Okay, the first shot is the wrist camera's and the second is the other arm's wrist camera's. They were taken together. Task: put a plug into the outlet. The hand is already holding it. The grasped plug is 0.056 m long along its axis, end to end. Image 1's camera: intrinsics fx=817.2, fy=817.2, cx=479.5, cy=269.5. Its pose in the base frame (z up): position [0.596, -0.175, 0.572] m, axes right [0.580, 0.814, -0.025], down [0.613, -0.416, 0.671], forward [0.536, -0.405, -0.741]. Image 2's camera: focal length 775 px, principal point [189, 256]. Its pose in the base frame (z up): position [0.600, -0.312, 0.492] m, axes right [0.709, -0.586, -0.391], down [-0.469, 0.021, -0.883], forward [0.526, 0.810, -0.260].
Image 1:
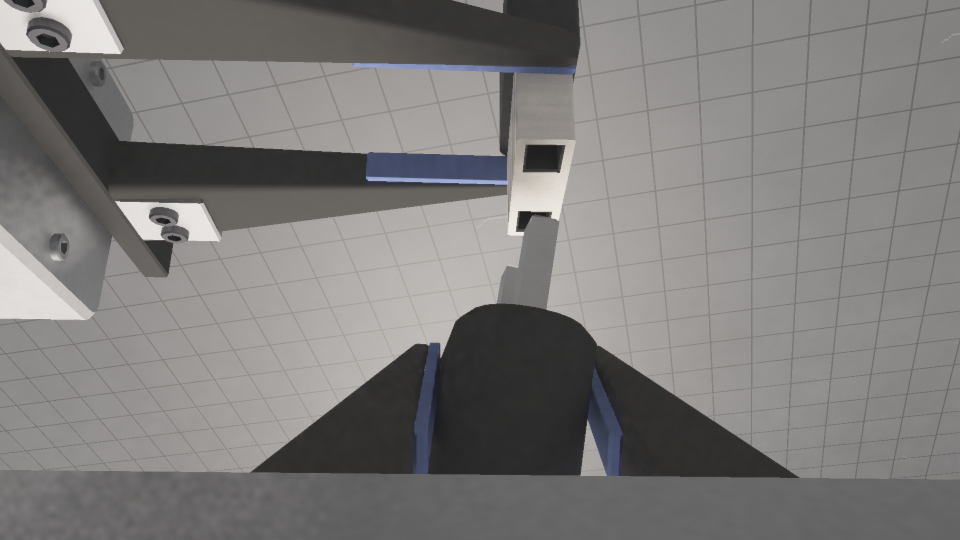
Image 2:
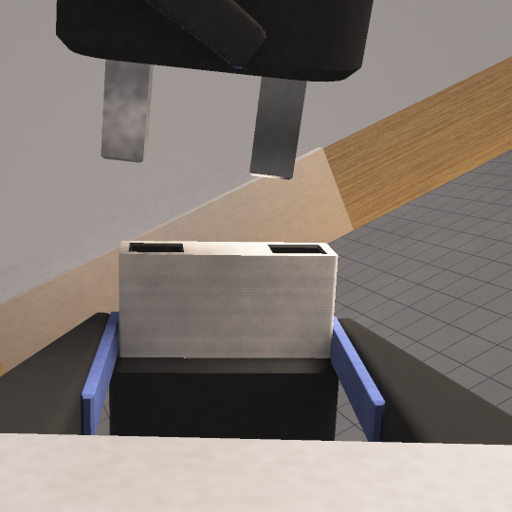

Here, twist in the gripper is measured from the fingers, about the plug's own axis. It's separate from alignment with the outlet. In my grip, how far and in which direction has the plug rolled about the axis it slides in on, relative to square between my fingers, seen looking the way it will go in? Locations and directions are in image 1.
7° clockwise
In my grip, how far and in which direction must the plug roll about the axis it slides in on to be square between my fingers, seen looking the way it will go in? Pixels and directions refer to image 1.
7° counterclockwise
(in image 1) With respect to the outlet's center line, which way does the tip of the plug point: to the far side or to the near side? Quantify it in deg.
near side, 3 degrees
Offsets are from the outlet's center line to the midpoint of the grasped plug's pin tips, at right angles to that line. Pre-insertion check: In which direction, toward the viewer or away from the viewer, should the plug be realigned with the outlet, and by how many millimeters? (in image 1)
Away from the viewer, 5.3 mm
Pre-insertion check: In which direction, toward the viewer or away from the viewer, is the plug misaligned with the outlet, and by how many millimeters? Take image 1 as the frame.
Toward the viewer, 5.3 mm
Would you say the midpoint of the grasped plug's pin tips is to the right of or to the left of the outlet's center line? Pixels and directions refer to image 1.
left
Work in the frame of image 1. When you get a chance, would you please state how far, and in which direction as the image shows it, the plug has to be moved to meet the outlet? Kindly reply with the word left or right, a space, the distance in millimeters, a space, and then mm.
right 1.9 mm
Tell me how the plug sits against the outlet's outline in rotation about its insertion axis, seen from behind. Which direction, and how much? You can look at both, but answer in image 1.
Clockwise, 7 degrees
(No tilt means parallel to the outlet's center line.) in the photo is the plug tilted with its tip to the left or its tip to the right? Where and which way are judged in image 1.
right
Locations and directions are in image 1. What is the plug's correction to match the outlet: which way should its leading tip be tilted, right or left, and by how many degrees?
Left, 9 degrees
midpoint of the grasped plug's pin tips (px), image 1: [527, 249]
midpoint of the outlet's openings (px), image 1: [538, 192]
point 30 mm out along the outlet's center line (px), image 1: [542, 362]
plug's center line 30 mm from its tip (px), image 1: [497, 438]
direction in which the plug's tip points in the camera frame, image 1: [0.17, -0.93, 0.34]
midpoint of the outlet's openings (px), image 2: [226, 248]
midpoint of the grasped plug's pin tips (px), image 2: [196, 166]
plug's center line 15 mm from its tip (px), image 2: [207, 64]
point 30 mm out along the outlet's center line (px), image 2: [233, 49]
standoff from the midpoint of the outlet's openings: 13.0 mm
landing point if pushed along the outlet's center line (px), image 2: [194, 251]
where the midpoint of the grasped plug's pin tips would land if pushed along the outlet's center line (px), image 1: [526, 177]
